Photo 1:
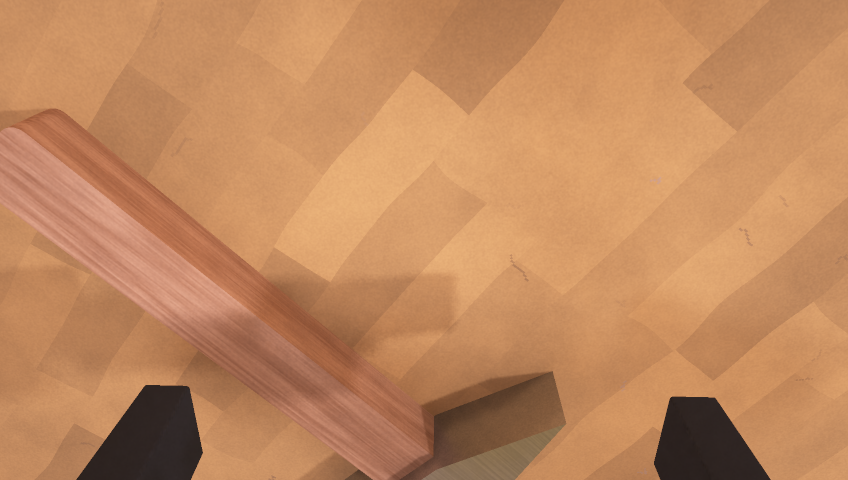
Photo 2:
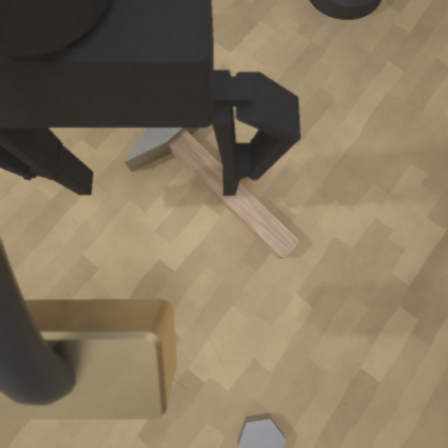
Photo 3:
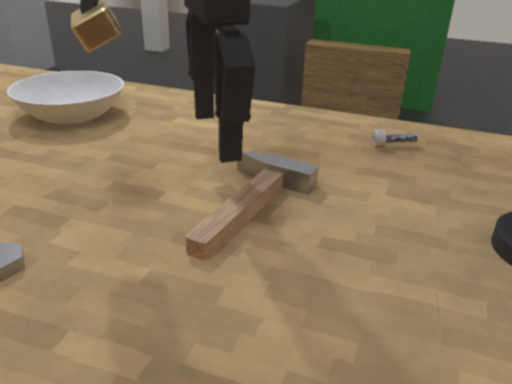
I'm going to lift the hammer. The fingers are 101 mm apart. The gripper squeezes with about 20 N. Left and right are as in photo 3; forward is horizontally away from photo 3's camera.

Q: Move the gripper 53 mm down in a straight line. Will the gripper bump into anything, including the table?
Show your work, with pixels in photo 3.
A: Path of the gripper's tip: (216, 136) to (217, 182)
Height above the table: 62 mm to 9 mm
After 44 mm, a finger hits the hammer at (238, 197).
Answer: Yes.
